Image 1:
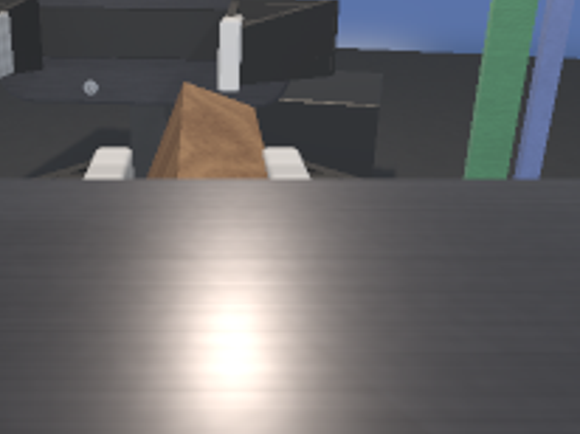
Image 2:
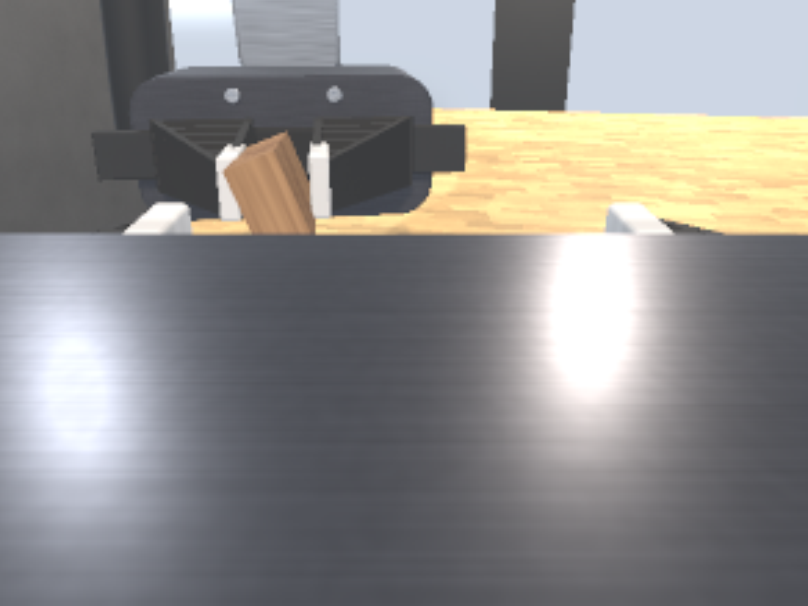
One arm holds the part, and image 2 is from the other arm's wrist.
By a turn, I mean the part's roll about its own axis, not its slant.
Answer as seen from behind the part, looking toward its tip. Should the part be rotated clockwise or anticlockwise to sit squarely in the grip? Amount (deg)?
anticlockwise, 21°
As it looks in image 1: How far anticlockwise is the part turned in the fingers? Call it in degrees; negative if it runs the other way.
-21
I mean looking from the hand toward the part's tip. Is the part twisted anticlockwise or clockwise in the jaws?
clockwise
